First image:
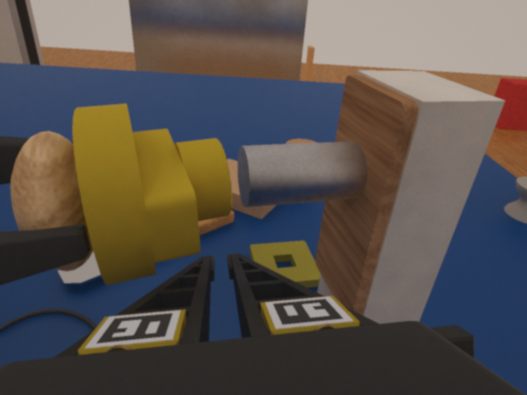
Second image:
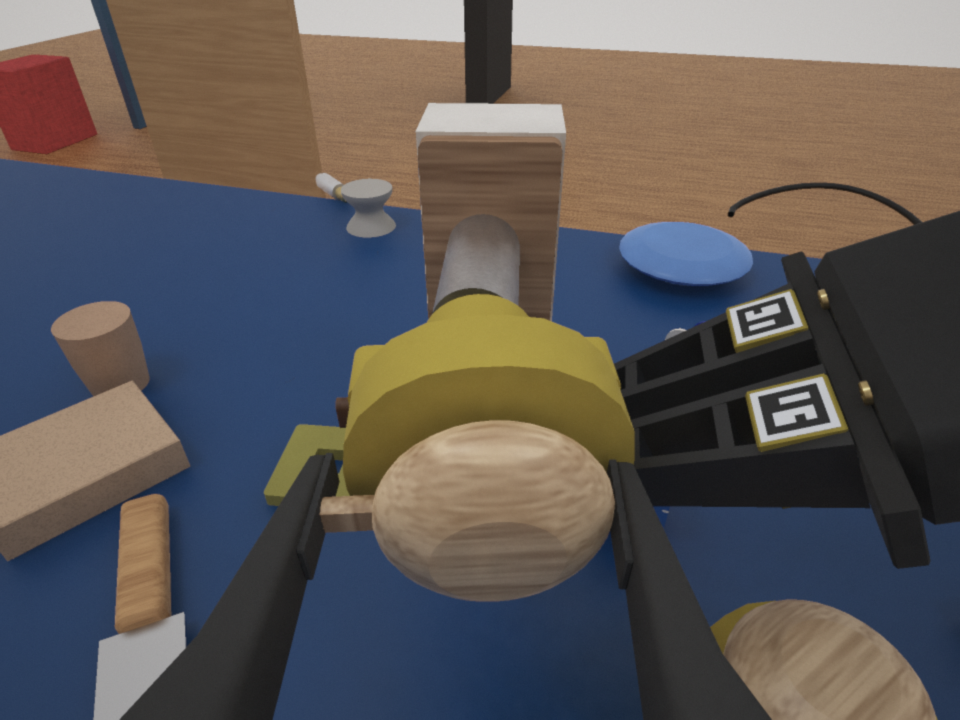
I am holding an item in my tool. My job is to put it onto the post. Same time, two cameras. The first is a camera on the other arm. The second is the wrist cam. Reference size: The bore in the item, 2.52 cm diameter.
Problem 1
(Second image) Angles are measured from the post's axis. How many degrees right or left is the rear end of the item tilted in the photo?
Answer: 7° right.

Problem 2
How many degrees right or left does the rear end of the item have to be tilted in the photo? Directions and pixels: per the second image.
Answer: 7° left.

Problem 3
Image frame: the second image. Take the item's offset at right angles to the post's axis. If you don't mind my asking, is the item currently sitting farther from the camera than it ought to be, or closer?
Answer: closer

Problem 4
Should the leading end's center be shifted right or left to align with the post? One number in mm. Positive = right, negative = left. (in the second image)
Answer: -1.5

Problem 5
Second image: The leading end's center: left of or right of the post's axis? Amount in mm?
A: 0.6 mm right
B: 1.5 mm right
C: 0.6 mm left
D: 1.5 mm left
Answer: B

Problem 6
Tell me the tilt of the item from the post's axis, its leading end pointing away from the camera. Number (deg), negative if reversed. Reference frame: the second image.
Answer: -2

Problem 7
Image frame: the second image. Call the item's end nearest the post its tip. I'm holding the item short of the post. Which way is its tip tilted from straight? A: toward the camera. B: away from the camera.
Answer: A
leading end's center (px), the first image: (221, 177)
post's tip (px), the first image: (243, 176)
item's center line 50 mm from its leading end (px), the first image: (73, 199)
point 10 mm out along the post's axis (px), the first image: (217, 178)
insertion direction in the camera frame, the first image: [0.97, -0.07, 0.24]
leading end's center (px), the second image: (478, 341)
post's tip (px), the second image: (474, 325)
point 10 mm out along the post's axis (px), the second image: (471, 347)
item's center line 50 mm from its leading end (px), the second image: (492, 498)
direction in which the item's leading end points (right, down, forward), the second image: [-0.05, -0.63, 0.77]
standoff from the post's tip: 8.7 mm
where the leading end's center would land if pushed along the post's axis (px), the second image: (480, 322)
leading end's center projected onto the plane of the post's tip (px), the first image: (244, 176)
